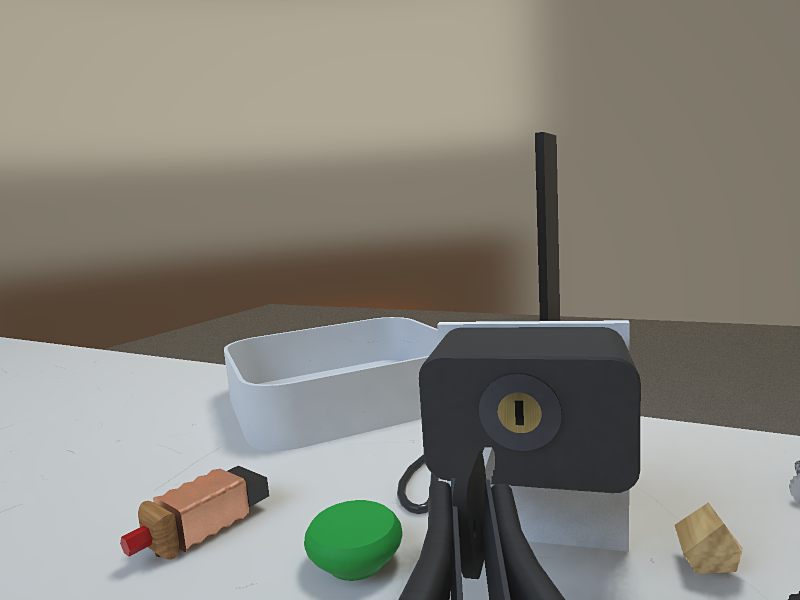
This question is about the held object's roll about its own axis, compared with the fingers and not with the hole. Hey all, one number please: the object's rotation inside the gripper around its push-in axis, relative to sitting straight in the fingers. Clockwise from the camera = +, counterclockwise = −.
-9.1°
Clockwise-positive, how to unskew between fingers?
+9.1°
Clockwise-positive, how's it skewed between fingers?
-9.1°
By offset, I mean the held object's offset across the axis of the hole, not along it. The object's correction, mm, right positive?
5.6 mm
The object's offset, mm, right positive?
-5.6 mm
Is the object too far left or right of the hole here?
left
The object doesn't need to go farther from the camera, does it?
No, it doesn't.
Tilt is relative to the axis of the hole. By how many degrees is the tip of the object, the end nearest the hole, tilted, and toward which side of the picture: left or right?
1.6° to the right
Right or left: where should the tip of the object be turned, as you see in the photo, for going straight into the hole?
left
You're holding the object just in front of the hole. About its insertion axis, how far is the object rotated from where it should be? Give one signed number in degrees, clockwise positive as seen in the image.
-3.9°
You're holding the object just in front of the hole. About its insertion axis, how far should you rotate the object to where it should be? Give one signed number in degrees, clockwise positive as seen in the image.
+3.9°
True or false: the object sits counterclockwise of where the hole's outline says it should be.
True.
